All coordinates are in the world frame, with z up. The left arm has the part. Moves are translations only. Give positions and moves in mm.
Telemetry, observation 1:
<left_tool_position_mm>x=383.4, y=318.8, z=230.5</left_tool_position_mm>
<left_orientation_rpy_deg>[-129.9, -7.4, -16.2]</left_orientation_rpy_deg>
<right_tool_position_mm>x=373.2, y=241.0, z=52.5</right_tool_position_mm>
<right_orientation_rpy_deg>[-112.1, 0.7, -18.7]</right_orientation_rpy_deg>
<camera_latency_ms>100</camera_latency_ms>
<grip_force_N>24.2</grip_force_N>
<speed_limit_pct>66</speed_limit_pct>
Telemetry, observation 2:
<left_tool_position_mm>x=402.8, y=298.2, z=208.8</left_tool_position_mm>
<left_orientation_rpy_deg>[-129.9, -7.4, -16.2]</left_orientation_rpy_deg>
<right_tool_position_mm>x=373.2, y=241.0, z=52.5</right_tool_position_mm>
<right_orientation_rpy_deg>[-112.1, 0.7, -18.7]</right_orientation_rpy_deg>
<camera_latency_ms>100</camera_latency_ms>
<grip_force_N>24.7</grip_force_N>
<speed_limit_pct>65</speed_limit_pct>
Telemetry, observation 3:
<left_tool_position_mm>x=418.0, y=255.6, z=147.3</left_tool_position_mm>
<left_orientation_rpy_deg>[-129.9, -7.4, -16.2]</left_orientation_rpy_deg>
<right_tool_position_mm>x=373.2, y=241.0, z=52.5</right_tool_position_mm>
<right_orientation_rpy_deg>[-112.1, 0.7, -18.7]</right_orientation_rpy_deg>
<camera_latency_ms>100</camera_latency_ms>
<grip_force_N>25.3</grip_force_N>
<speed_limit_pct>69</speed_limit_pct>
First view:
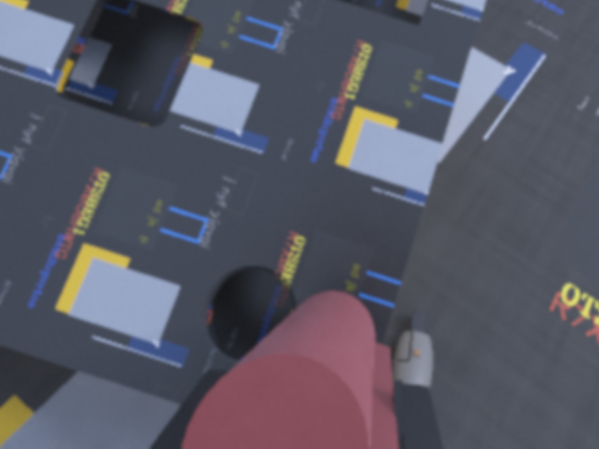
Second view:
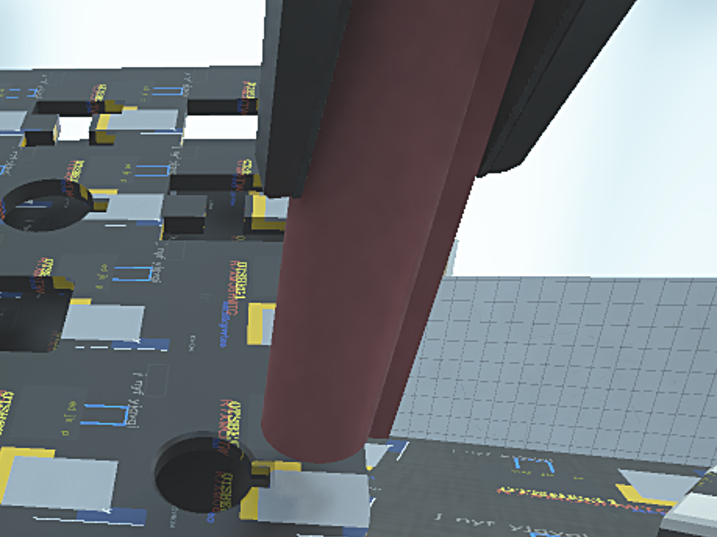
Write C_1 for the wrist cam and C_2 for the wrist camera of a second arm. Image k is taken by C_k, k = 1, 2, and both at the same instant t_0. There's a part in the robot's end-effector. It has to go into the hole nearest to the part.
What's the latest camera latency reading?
100 ms
